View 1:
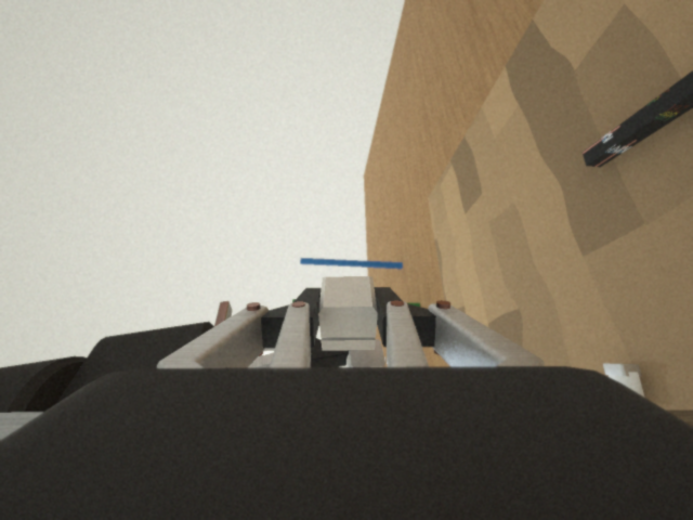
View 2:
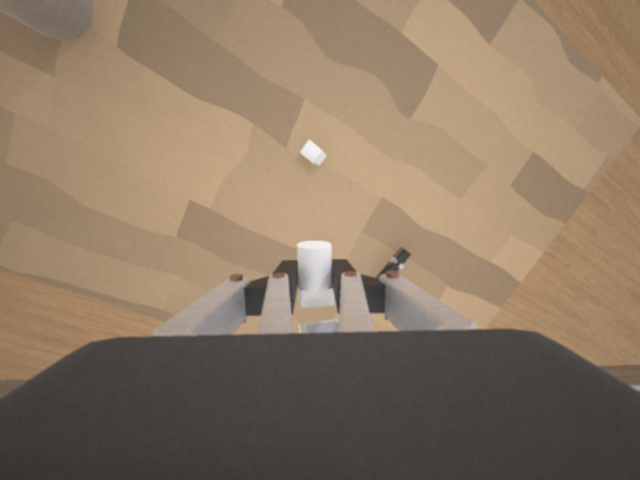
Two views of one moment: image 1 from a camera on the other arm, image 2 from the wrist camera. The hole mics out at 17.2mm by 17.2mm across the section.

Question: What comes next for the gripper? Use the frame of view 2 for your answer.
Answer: Turn the held insert 3° counterclockwise, as seen from its tail end. Move the held insert 4.9 mm right and 7.8 mm to the near side. Then guide it straight in.
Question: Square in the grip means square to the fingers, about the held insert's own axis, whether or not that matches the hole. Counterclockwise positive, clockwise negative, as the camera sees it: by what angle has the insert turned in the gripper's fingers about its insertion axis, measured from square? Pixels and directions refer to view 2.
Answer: 8°
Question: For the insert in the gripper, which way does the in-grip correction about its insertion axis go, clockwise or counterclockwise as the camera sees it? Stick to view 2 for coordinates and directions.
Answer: clockwise
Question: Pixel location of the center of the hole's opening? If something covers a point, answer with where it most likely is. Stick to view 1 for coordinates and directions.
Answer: (348, 330)
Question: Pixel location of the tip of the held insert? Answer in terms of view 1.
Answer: (366, 352)
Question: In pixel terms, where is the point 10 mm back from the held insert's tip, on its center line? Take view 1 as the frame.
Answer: (365, 365)
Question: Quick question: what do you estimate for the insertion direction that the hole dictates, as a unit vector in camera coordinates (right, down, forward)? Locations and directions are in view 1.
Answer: [-0.02, -0.81, -0.58]
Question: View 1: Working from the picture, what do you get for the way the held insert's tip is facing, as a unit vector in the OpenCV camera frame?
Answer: [-0.02, -0.81, -0.58]
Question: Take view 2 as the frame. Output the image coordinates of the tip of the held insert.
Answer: (315, 300)
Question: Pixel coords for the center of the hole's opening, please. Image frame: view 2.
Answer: (325, 332)
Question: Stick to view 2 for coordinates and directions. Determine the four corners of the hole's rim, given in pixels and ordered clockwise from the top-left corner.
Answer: (304, 325), (338, 320), (349, 339), (311, 345)
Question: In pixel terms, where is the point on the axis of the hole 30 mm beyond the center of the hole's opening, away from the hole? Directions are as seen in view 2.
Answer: (325, 270)
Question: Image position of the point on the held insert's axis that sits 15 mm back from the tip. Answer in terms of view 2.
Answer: (314, 270)
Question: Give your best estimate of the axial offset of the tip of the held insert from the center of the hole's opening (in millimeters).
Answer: 12.4 mm
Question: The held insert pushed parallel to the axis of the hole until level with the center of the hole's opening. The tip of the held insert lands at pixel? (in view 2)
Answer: (315, 323)
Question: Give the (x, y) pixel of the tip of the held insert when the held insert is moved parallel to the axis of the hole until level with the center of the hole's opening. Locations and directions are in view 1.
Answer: (367, 335)
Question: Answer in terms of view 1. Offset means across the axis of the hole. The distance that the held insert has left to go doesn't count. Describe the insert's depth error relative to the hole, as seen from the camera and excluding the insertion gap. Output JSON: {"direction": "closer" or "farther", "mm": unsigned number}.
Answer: {"direction": "closer", "mm": 2.6}
